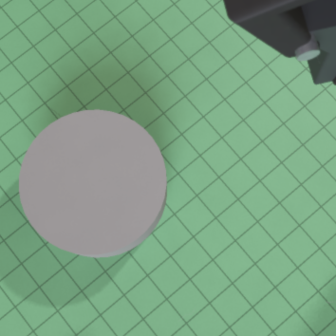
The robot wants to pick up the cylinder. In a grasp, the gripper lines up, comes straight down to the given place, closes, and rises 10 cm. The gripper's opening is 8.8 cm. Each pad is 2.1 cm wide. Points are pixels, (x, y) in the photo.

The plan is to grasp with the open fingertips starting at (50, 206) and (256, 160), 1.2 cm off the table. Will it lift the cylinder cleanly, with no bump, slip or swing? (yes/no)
no
